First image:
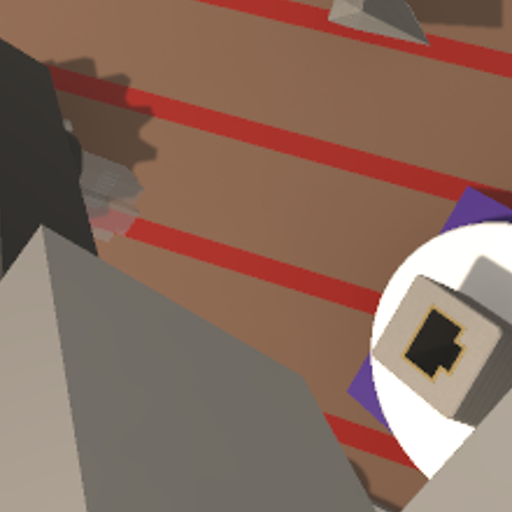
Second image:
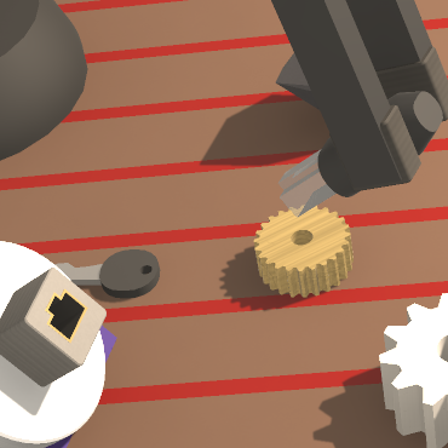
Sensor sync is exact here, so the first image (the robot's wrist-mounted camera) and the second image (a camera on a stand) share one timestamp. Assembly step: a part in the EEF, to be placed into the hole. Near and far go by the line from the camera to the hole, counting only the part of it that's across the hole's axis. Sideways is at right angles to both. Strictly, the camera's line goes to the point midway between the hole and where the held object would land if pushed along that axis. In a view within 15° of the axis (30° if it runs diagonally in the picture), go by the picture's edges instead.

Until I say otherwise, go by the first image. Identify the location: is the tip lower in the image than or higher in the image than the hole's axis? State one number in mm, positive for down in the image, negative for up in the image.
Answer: -1.6
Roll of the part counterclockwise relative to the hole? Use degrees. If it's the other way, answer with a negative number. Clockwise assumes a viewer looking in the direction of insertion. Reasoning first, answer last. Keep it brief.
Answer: Across its tip, its midline runs from (101, 230) to (136, 178)
Matched to the hole, that would run from (103, 233) to (134, 175)
So it's rolled about 9° clockwise
Answer: -9
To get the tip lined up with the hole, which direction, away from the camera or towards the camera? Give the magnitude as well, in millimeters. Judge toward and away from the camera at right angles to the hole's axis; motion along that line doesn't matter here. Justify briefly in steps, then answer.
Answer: The first image: tip at (118, 204), hole at (432, 342)
The second image: tip at (295, 195), hole at (67, 315)
Let g be the gap along the axis, d the offset away from the first image's camera, and s the offset downward in the first image
s ≈ -1.6 mm
In the first image it looks 50.2 mm out along the axis: 0.52 g + 0.85 d + 0.01 s = 50.2
In the second image it looks 3.7 mm across the axis (down is positive): 0.77 d - 0.64 s = 3.7
Solving: g = 90.9 mm, d = 3.5 mm
Answer: Towards, 3.5 mm
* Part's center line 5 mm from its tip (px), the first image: (97, 197)
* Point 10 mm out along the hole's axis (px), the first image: (405, 331)
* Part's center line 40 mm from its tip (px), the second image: (417, 118)
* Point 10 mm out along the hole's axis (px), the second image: (88, 302)
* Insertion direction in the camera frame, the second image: [-0.66, 0.34, 0.67]
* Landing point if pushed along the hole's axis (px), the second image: (76, 325)
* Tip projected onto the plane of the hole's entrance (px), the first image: (419, 329)
